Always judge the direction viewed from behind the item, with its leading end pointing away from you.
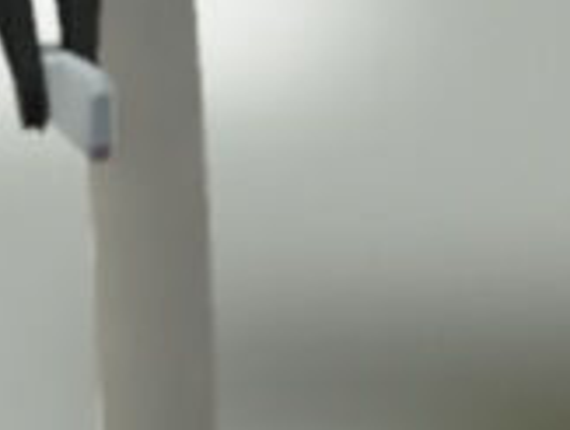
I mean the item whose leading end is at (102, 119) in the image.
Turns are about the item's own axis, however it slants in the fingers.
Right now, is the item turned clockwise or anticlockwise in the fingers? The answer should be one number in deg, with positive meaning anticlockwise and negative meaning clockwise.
7
